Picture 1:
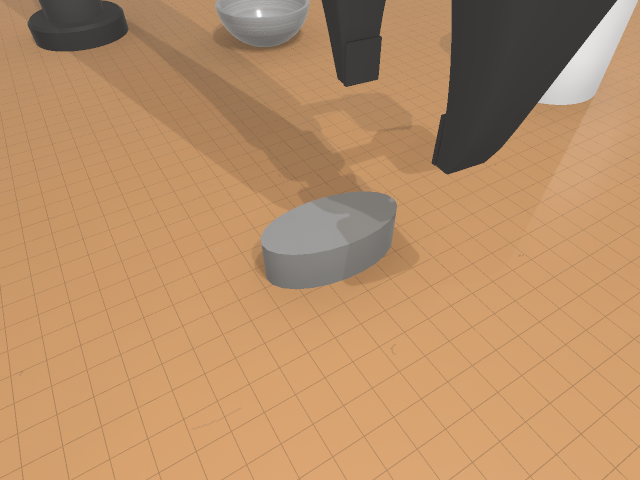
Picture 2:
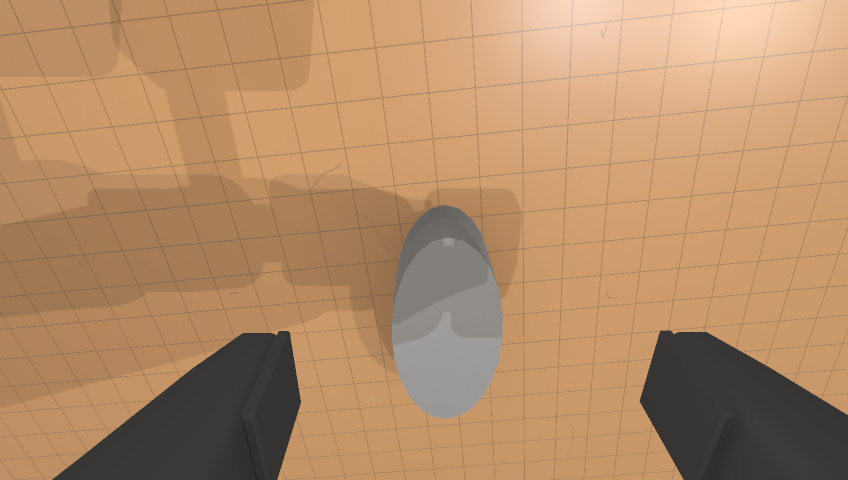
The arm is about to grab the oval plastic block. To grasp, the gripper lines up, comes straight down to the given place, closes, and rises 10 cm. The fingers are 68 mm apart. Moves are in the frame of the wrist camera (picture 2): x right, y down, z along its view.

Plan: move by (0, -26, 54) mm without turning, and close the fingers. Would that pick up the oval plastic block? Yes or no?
Yes

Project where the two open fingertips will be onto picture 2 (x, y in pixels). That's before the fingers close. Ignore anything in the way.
(345, 234) and (562, 234)

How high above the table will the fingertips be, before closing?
13 mm
